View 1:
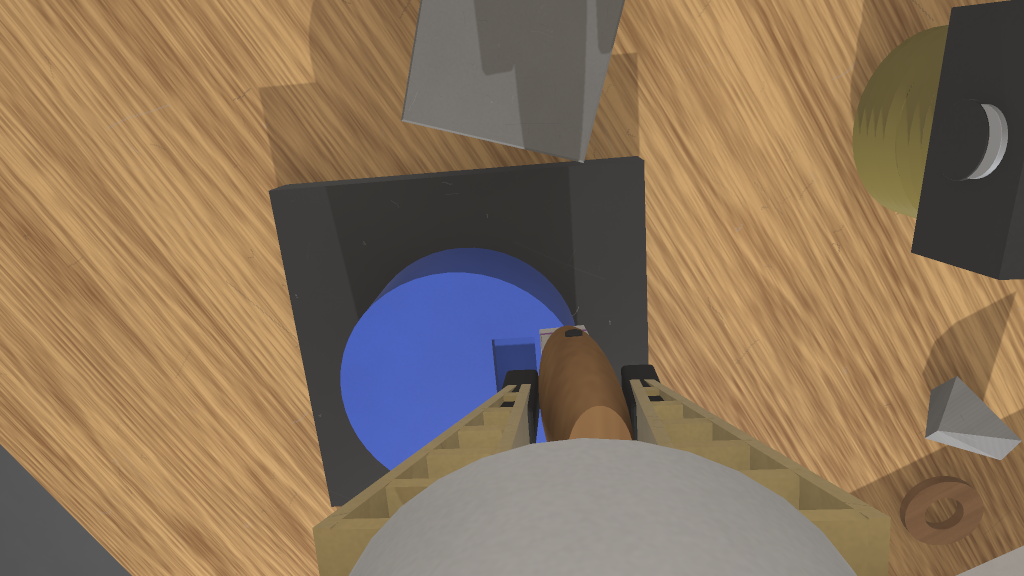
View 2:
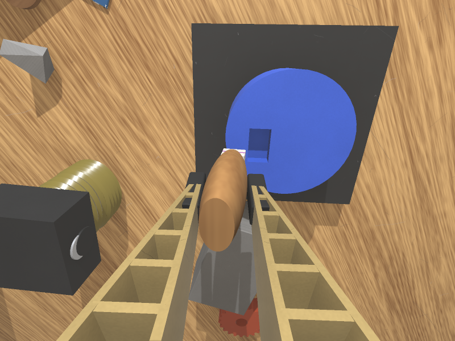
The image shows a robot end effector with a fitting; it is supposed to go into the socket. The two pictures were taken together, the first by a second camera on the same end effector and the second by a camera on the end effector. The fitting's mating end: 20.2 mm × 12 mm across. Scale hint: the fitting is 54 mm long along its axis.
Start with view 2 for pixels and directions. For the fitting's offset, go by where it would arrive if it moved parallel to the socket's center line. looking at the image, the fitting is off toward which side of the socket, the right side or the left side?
the left side

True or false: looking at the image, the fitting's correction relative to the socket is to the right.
True

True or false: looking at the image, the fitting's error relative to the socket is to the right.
False

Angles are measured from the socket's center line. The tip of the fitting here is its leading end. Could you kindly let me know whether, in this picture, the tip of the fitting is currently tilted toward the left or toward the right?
The tip is tilted toward the right.

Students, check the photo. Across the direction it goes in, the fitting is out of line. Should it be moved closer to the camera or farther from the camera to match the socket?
Closer
